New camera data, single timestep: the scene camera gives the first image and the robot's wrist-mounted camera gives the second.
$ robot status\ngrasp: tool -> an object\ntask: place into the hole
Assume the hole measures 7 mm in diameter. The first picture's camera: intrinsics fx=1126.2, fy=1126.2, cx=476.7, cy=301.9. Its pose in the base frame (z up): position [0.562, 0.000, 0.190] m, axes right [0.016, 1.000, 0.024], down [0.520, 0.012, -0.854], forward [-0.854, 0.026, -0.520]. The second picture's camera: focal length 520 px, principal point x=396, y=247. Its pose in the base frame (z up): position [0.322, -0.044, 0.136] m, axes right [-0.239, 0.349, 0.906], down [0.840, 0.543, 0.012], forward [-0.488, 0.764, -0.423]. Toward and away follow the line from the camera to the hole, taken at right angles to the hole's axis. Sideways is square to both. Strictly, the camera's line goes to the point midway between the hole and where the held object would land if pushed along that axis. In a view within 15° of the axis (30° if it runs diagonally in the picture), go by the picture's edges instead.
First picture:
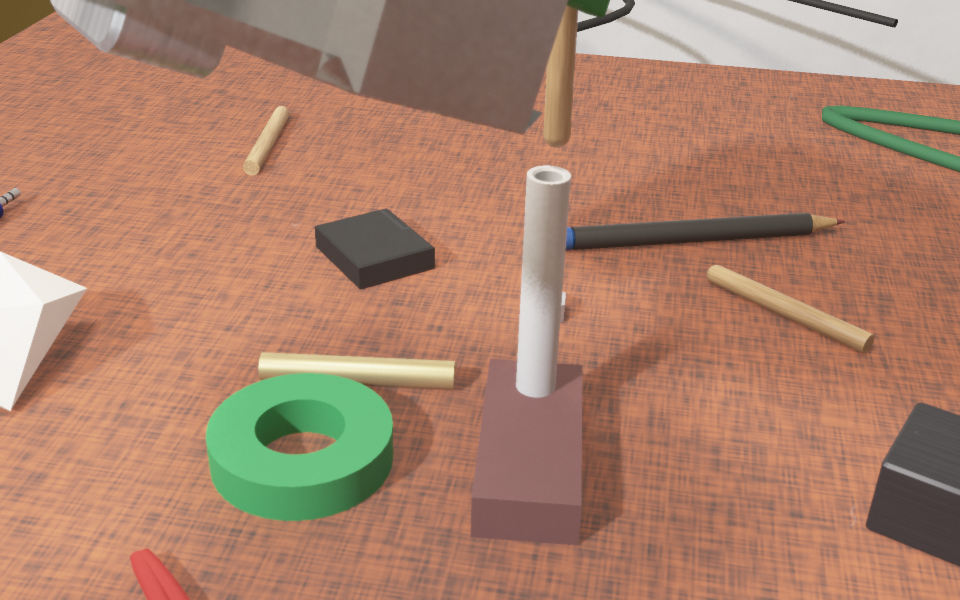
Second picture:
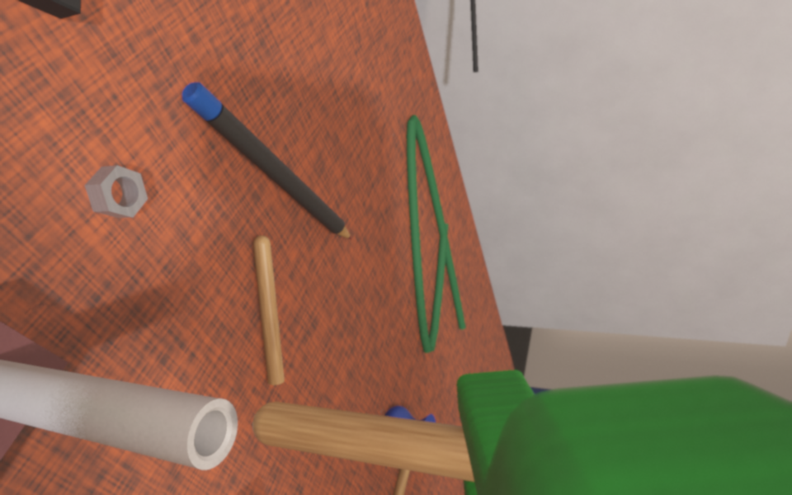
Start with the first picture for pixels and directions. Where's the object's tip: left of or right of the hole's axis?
right
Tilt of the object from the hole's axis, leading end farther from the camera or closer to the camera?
closer
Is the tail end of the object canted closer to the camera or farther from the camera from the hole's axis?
farther
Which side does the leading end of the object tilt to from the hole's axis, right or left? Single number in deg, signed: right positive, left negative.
1
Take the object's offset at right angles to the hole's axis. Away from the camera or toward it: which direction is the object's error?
Away from the camera.
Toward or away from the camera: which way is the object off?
Away from the camera
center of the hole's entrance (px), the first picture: x=548, y=174
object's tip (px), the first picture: x=556, y=146
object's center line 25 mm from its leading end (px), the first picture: x=562, y=45
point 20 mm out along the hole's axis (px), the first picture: x=553, y=96
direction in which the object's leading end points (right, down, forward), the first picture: [-0.02, 0.87, 0.50]
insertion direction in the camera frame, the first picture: [-0.02, 0.85, 0.52]
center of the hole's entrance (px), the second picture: x=213, y=433
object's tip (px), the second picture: x=257, y=420
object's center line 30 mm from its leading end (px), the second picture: x=435, y=448
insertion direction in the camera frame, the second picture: [-0.91, -0.01, 0.42]
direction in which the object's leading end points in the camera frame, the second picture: [-0.91, 0.02, 0.41]
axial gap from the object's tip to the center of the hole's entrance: 5.9 mm
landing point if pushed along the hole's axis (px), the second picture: x=228, y=415
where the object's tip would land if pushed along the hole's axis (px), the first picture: x=555, y=168
